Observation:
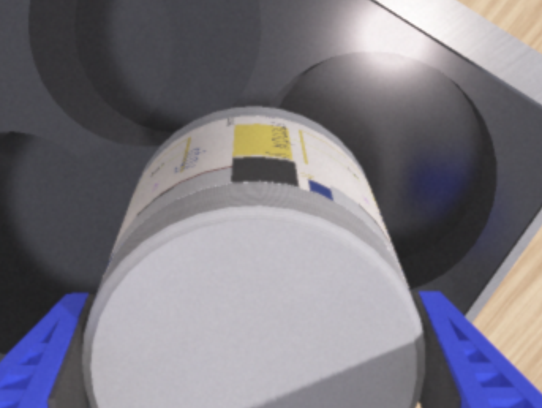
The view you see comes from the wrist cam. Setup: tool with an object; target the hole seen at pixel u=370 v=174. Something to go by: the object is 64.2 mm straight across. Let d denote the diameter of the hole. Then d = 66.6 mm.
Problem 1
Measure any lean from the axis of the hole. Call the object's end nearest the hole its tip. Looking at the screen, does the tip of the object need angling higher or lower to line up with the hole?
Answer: Lower
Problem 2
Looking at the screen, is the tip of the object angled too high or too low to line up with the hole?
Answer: Too high
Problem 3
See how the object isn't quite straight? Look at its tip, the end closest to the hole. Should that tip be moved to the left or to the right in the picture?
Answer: Right
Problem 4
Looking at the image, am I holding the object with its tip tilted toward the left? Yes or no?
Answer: Yes
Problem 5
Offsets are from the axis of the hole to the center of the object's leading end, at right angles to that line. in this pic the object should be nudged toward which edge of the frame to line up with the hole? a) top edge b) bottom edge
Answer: a
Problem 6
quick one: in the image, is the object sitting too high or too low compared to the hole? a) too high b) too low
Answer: b
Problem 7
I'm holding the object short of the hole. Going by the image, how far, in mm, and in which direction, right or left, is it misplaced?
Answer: 30 mm, left
